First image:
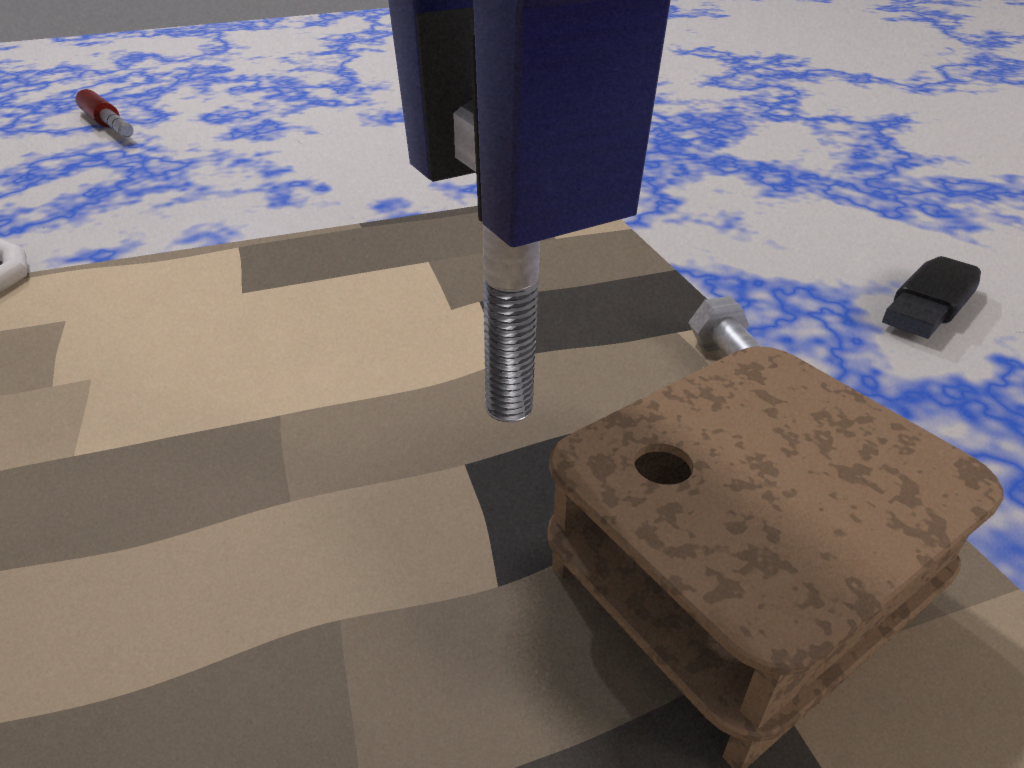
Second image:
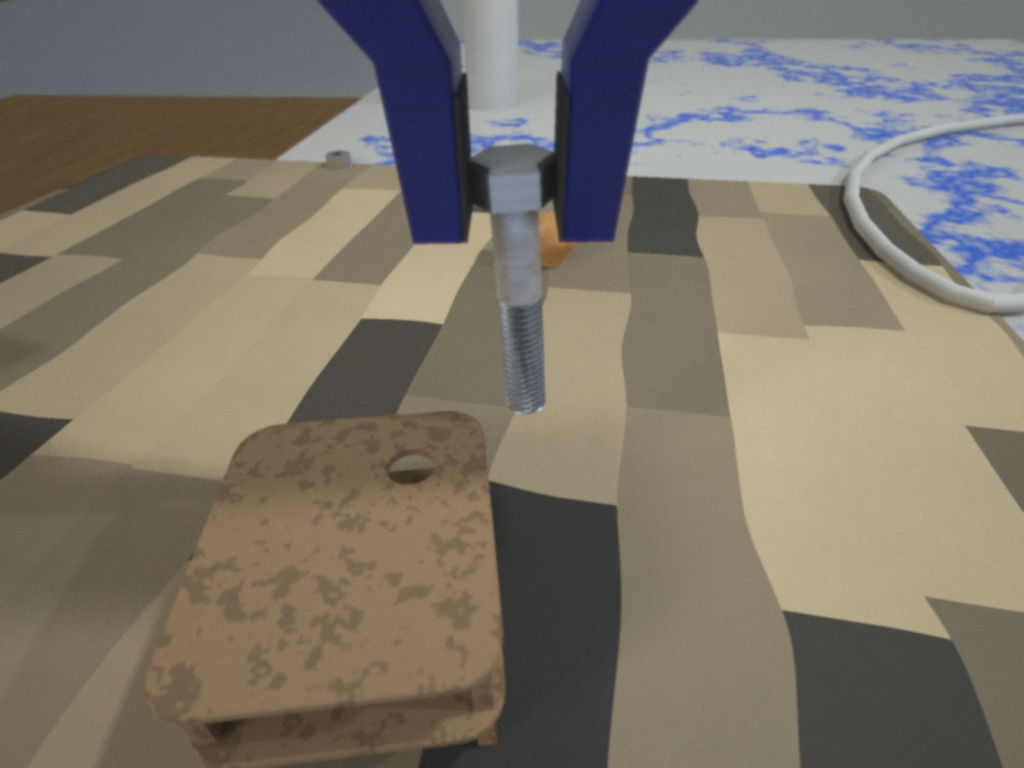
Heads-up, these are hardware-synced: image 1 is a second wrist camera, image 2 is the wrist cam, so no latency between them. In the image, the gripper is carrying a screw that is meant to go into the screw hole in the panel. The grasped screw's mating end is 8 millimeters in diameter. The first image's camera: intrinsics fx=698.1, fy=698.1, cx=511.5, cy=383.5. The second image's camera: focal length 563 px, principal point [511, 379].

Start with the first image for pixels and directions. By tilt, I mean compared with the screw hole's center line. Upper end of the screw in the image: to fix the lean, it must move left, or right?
left
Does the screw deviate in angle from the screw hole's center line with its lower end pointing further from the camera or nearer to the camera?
further
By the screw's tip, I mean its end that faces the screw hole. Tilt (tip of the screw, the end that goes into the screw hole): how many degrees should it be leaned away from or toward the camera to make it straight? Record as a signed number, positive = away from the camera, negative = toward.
-2°
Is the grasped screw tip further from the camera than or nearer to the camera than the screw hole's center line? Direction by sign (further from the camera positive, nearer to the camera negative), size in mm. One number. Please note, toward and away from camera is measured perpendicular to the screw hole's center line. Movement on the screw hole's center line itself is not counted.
8
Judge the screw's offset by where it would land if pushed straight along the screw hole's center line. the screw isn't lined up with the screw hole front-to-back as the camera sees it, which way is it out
back, away from the camera
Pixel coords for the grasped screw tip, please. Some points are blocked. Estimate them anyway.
[508, 407]
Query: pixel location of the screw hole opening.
[663, 463]
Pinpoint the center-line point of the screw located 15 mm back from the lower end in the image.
[510, 333]
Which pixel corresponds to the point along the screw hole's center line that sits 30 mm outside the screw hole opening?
[692, 292]
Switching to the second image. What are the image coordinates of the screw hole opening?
[410, 466]
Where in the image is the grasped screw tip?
[526, 403]
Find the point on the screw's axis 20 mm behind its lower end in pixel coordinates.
[521, 318]
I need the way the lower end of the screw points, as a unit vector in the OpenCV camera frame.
[0.06, 0.78, 0.62]
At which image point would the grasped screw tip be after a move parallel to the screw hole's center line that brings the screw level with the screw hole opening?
[526, 410]
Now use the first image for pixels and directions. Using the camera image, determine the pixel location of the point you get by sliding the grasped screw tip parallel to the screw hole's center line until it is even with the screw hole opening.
[509, 416]
